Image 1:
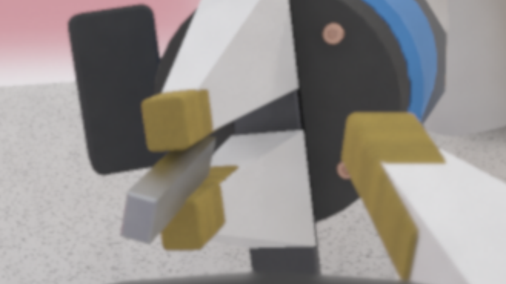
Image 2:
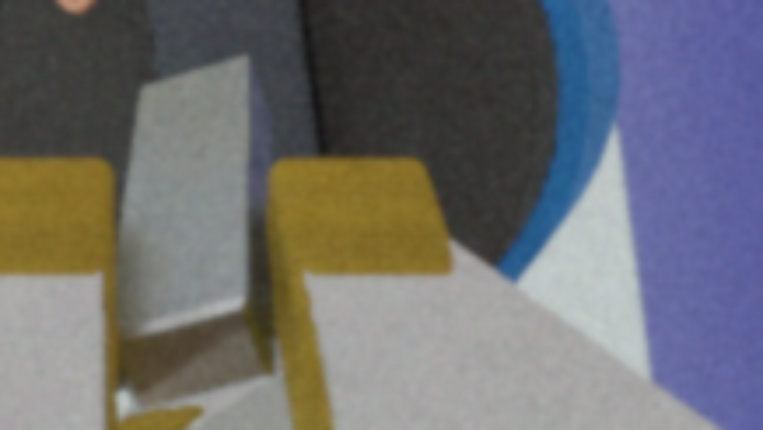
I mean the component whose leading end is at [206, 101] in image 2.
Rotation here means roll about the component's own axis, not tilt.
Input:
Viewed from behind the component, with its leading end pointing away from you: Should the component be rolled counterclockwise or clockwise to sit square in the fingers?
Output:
Clockwise

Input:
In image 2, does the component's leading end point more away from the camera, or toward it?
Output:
Away

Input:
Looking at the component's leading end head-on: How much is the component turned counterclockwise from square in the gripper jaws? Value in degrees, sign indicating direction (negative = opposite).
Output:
-20
